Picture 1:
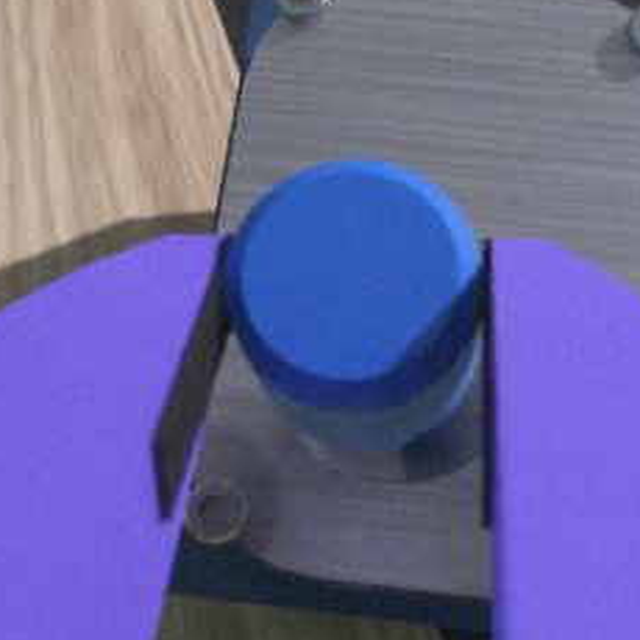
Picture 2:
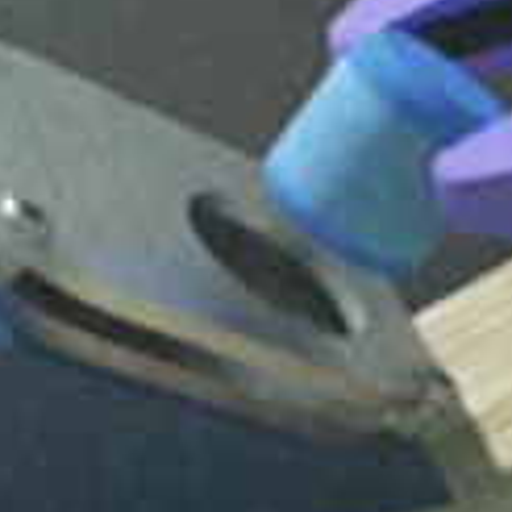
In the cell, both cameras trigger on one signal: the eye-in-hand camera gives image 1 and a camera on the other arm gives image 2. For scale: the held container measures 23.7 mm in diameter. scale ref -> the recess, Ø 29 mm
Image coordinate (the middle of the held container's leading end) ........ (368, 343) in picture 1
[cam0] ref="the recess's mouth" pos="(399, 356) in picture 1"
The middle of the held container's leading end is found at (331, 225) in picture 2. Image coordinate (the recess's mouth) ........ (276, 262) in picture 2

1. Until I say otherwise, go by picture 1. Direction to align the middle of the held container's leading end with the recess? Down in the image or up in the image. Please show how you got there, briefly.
Leading end at (368, 343), recess at (399, 356)
Gap along the axis ≈ 9.1 mm
Pushed straight in, it lands at (373, 364)
Its miss has a component of 7.9 px down in the image
Scale that way ≈ 8.61 px/mm
Offset = 7.9 / 8.61 = 0.9 mm
So: Up
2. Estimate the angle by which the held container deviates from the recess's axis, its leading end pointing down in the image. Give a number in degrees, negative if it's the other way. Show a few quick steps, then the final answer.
Leading end at (368, 343)
20 mm back along its center line: (354, 288)
If it were straight, that would be at (354, 288)
The difference has a component of 0.0 px down in the image
At about 10.25 px/mm, that's 0.0 / 10.25 = 0.0 mm
Its back end leans asin(0.0 / 20) = 0° that way
So: 0
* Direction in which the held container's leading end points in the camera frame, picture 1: [0.02, 0.32, 0.95]
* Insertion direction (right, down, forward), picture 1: [0.02, 0.32, 0.95]
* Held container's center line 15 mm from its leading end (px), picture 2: (399, 136)
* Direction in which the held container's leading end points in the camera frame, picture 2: [-0.57, 0.76, 0.31]
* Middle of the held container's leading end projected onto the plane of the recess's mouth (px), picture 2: (290, 277)
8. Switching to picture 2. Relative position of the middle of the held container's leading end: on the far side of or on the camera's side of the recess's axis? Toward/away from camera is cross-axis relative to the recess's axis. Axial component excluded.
Camera's side
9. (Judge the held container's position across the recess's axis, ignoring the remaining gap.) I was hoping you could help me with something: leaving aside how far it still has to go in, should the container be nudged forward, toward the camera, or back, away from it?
back
